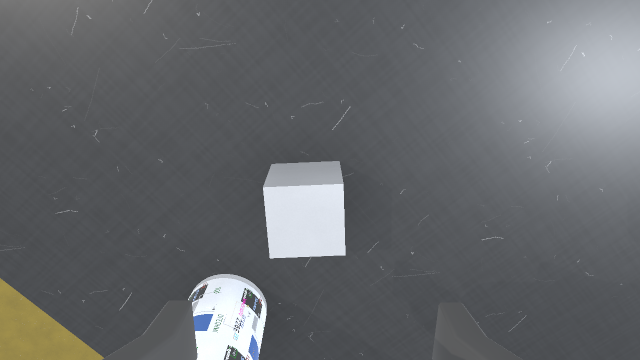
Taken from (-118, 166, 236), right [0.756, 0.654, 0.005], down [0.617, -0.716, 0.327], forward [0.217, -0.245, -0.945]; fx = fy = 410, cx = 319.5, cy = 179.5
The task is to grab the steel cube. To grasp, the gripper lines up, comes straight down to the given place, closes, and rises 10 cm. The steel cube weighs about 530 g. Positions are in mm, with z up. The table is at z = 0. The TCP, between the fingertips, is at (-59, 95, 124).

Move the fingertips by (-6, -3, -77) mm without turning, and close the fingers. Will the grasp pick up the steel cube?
No.

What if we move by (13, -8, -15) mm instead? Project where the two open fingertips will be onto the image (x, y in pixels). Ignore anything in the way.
(221, 335) and (432, 336)

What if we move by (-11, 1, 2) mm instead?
(166, 312) and (415, 313)
